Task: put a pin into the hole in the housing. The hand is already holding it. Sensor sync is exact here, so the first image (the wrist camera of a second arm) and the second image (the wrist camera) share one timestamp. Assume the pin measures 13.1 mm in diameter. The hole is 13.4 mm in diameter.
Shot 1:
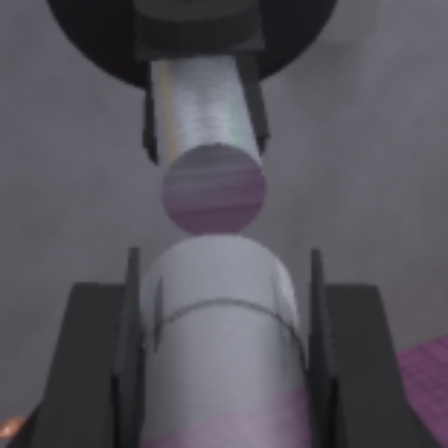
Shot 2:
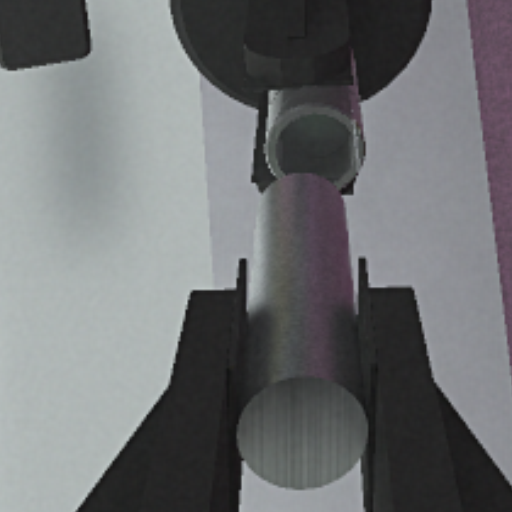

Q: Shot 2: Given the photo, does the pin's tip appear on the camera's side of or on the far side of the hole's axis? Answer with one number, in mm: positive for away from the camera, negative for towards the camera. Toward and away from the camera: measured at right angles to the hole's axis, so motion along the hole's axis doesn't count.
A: 1
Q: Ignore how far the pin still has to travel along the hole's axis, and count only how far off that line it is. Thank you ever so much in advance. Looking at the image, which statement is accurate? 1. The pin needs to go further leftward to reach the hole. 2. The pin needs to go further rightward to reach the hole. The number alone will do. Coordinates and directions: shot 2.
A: 2
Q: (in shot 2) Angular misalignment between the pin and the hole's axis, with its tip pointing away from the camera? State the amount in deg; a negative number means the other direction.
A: 3
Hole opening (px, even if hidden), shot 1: [216, 299]
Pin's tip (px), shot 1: [213, 191]
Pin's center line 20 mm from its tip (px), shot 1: [201, 120]
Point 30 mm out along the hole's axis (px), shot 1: [206, 164]
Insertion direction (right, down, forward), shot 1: [0.04, 0.29, -0.96]
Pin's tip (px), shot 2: [301, 213]
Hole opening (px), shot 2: [315, 151]
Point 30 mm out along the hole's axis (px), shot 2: [317, 250]
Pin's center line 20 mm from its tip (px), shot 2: [301, 288]
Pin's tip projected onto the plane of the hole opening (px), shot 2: [302, 154]
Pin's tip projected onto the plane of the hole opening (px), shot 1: [221, 281]
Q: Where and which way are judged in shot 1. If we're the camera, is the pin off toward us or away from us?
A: toward us
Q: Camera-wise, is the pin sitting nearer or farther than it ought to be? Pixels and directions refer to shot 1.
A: nearer
